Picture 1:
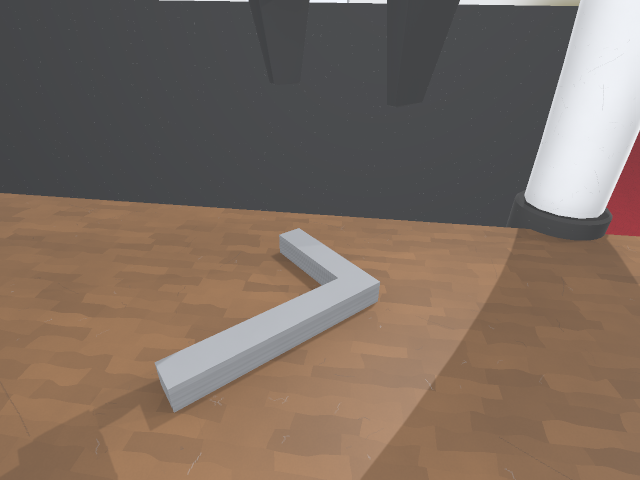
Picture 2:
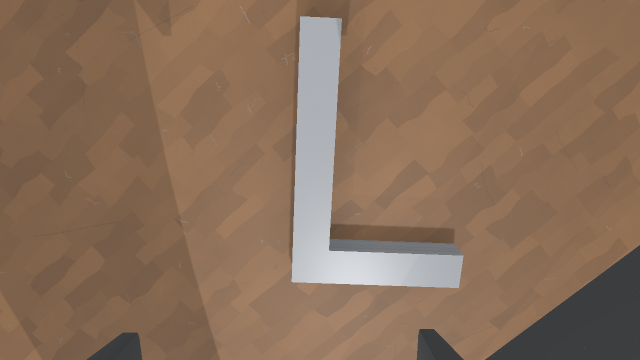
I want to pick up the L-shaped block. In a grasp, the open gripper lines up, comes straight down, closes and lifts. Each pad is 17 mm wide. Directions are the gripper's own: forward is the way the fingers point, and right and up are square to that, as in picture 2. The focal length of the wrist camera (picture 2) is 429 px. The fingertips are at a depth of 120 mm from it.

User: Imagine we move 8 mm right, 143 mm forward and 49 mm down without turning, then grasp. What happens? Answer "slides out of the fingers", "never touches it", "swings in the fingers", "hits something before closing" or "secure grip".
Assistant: hits something before closing

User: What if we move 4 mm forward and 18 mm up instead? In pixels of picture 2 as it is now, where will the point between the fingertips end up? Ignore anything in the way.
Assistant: [279, 291]
